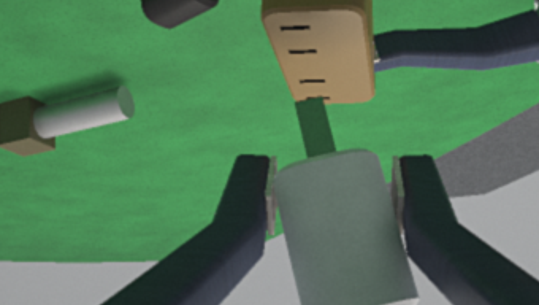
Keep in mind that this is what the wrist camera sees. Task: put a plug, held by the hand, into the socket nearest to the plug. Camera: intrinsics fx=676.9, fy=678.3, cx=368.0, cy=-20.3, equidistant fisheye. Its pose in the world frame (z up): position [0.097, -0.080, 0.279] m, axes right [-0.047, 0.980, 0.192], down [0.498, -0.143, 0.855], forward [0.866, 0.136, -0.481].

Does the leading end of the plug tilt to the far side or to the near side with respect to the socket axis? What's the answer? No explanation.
Far side

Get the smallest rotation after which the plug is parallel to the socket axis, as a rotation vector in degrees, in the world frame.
[13, 2, 1]

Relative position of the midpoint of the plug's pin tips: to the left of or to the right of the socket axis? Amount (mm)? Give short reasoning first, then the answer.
Leading end at (310, 110), socket at (298, 40)
Gap along the axis ≈ 17.9 mm
Pushed straight in, it lands at (311, 39)
Its miss has a component of 12.9 px right
Scale that way ≈ 4.21 px/mm
Offset = 12.9 / 4.21 = 3.1 mm
Answer: 3.1 mm right

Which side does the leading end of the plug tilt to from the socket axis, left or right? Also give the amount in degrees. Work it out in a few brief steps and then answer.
Leading end at (310, 110)
30 mm back along its center line: (342, 237)
If it were straight, that would be at (309, 241)
The difference has a component of 32.9 px right
At about 4.77 px/mm, that's 32.9 / 4.77 = 6.9 mm
Its rear end leans asin(6.9 / 30) = 13° that way, so its leading end points left
Answer: 13° left

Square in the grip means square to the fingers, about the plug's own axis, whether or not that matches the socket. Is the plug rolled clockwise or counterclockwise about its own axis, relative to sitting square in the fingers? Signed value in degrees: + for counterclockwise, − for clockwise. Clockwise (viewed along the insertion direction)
+3

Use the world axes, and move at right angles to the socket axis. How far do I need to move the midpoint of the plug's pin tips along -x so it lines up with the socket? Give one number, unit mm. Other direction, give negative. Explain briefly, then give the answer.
Move right ≈ -3.1 mm, along [0.05, 0.98, 0.17]
Move to the far side ≈ 0.7 mm, along [1.00, -0.05, 0.02]
x: -3.1 × 0.05 + 0.7 × 1.0 = 0.5 mm
Answer: -0.5

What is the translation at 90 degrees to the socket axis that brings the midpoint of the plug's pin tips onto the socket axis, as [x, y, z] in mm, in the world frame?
[0.6, -3.0, -0.5]

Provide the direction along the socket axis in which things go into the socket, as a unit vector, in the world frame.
[0.03, 0.17, -0.98]

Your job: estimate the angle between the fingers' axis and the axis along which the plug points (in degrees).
41

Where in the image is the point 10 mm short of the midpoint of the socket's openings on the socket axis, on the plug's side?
(297, 79)
